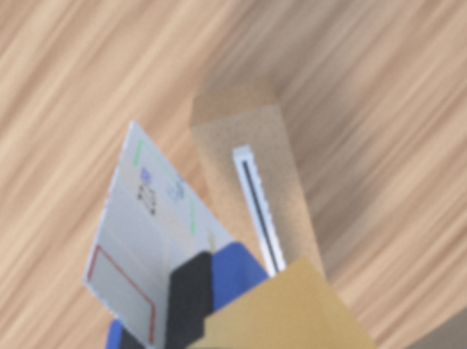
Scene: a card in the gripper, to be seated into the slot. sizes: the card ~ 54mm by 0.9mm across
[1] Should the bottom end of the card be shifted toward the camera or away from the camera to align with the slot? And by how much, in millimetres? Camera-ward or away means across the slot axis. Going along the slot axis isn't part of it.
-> 18 mm away

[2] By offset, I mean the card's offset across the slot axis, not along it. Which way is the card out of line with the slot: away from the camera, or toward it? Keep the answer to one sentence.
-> It is out of line toward the camera.

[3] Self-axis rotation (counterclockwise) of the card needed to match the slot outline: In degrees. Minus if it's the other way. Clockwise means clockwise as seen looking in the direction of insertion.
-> -20

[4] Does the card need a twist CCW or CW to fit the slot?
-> It needs a 20° twist CW.

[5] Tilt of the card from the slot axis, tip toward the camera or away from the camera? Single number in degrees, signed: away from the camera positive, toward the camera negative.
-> 1

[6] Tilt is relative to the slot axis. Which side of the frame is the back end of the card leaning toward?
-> Right
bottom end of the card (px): (193, 193)
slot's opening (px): (269, 244)
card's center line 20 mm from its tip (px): (194, 223)
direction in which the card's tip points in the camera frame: [-0.08, -0.29, 0.95]
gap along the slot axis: 2 mm
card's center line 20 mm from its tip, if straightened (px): (191, 224)
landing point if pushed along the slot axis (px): (194, 191)
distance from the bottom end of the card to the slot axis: 28 mm
